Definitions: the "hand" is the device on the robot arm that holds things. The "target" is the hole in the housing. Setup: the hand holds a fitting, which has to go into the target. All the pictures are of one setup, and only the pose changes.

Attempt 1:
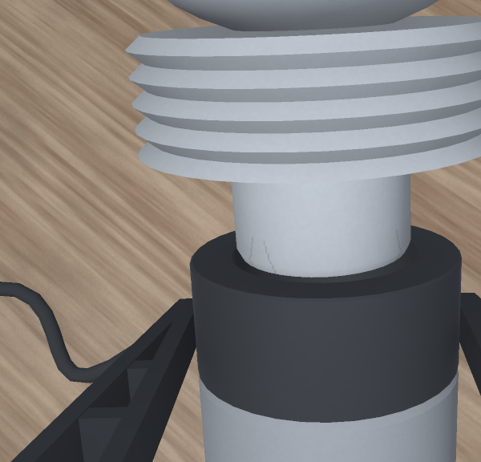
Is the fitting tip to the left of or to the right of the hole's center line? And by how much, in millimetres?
0.2 mm left

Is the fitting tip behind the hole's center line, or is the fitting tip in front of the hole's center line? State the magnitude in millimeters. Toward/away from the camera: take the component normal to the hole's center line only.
0.1 mm behind
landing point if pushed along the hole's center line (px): (323, 251)
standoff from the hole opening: 0.7 mm

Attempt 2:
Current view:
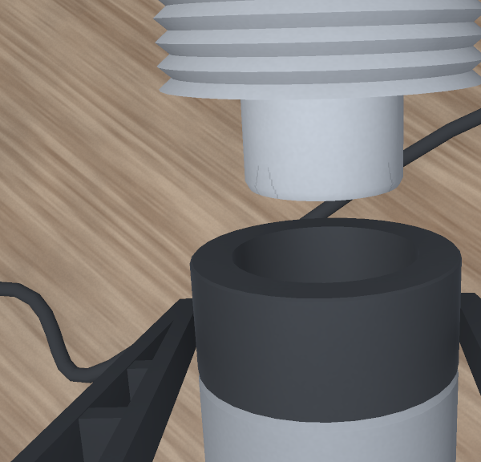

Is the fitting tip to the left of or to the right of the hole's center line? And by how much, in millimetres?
0.1 mm right

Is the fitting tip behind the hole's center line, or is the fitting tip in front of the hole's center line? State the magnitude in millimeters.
15.6 mm behind
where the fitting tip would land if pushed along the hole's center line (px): (325, 227)
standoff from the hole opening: 8.5 mm

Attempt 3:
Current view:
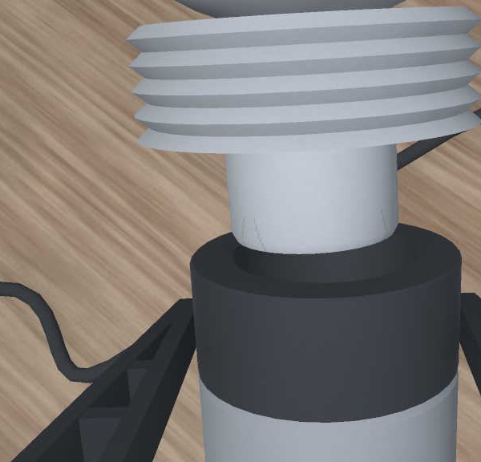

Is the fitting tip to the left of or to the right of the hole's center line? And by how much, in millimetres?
1.6 mm left

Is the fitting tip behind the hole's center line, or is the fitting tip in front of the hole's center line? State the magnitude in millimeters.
5.8 mm behind
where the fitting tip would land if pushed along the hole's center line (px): (315, 242)
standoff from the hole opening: 1.9 mm

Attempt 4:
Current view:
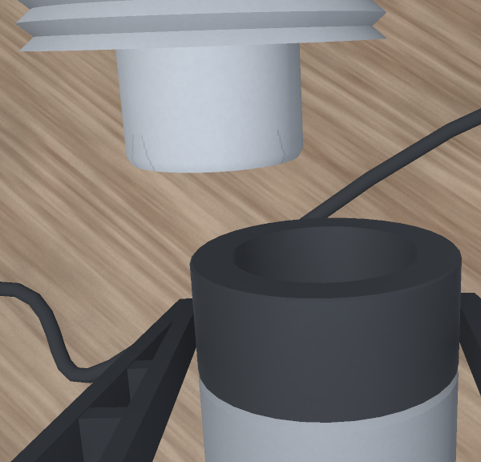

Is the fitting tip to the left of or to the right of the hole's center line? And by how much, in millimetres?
17.8 mm left

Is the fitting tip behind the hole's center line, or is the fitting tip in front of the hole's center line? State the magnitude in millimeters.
4.5 mm behind
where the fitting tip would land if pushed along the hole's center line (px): (222, 248)
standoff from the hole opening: 16.1 mm

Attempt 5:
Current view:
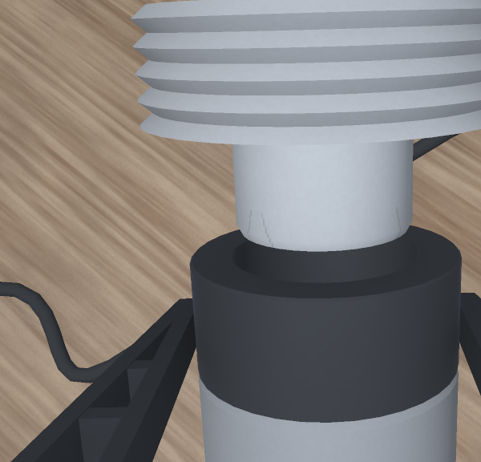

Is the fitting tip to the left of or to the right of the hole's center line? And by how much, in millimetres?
0.0 mm

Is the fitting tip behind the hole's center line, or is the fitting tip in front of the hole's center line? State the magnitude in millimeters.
0.0 mm
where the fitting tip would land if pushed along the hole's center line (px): (325, 251)
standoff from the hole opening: 4.4 mm

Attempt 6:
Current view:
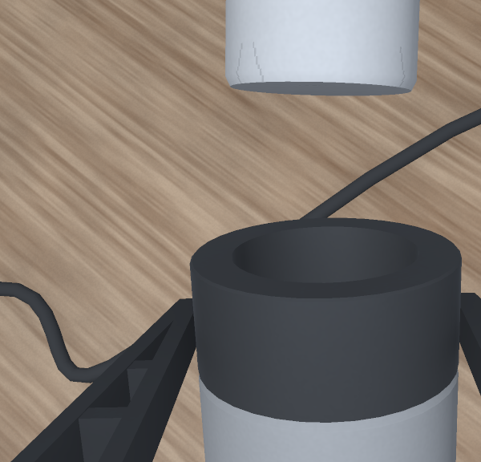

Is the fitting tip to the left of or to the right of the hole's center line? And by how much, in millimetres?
0.1 mm left

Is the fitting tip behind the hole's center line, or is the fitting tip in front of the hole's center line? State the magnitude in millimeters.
3.9 mm in front
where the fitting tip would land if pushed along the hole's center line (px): (324, 258)
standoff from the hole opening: 27.6 mm

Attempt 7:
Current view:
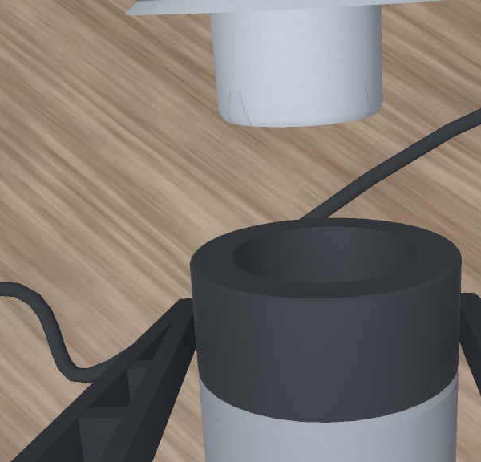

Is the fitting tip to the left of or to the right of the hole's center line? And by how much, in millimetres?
3.5 mm left

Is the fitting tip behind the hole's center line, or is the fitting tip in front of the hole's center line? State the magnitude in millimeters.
14.2 mm behind
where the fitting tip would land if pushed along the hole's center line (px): (304, 229)
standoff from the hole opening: 21.9 mm

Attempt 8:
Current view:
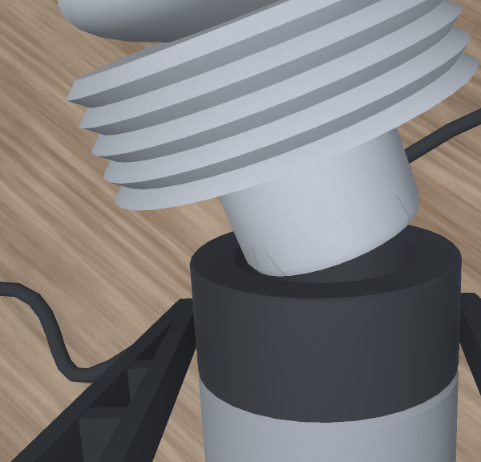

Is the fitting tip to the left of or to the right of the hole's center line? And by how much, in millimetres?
1.6 mm right

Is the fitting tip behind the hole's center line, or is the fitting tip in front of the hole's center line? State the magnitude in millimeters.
6.3 mm in front
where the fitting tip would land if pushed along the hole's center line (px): (334, 262)
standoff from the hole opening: 5.2 mm
